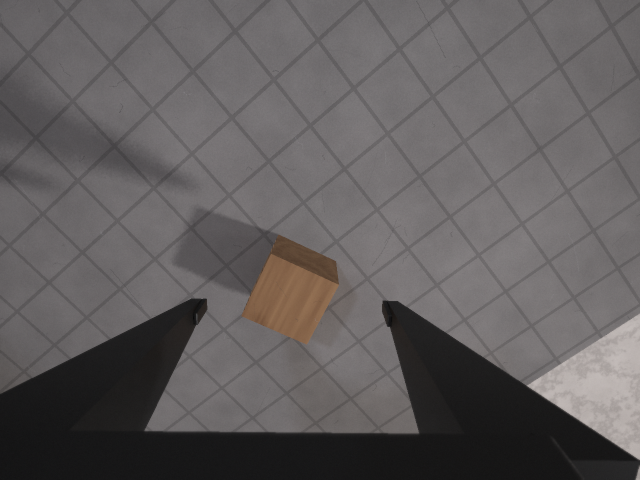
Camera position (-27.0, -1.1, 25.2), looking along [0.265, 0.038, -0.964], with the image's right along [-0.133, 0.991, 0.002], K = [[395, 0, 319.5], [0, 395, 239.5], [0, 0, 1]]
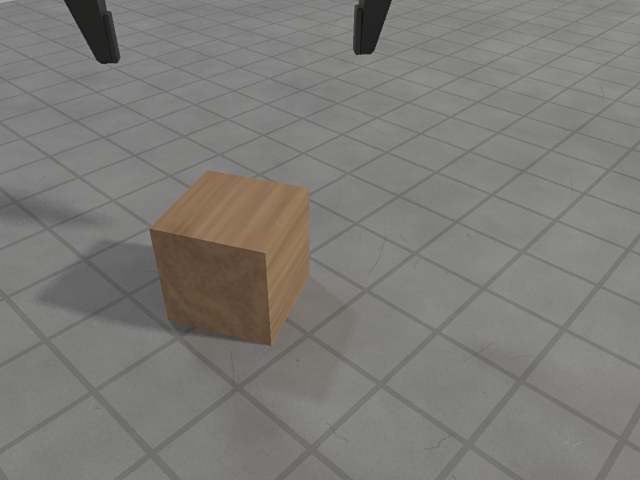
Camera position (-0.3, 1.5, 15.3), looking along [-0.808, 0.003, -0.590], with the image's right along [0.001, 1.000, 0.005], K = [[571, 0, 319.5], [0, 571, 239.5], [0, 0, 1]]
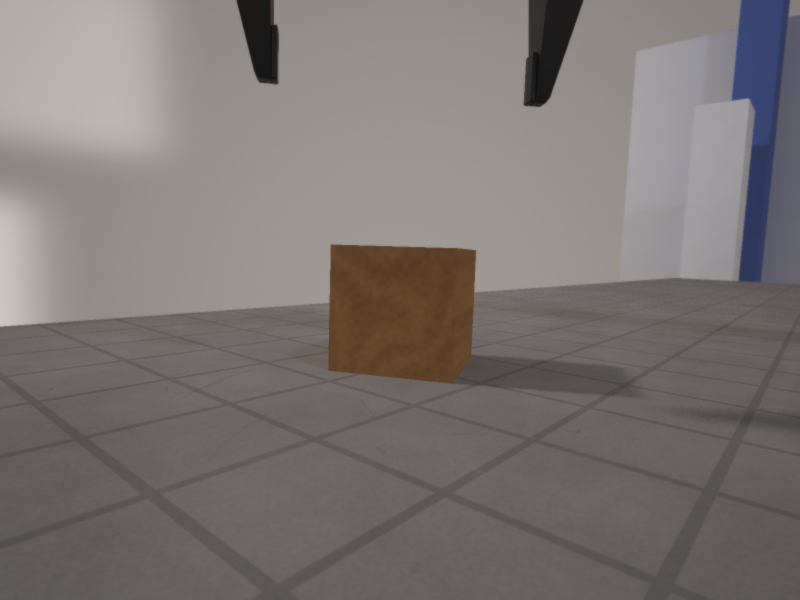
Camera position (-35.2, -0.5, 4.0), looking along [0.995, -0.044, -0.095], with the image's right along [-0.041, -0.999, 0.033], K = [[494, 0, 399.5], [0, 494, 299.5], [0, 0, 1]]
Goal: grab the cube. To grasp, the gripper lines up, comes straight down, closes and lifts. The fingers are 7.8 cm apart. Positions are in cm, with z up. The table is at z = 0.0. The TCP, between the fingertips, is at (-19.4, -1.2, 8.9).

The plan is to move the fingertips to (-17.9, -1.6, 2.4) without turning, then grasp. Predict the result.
It's held firmly, and lifts cleanly.

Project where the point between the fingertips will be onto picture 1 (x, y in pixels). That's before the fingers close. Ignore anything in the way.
(291, 281)

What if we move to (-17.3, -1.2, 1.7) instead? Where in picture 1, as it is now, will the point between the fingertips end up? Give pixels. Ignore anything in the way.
(297, 287)

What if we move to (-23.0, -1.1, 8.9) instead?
(305, 227)
